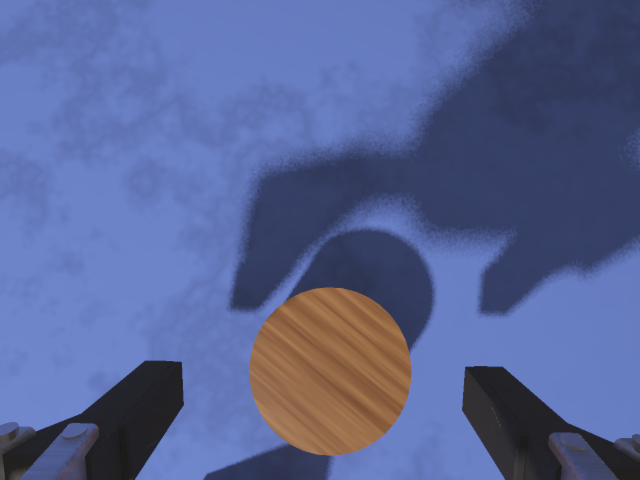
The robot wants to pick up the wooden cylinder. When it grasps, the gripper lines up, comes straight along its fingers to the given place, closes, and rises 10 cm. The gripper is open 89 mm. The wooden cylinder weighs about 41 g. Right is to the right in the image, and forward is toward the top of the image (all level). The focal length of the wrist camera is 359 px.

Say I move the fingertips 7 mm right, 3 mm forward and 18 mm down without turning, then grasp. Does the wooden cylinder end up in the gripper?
Yes.

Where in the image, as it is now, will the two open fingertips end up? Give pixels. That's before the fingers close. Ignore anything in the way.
[221, 362] and [462, 366]

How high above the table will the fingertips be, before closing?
16 mm
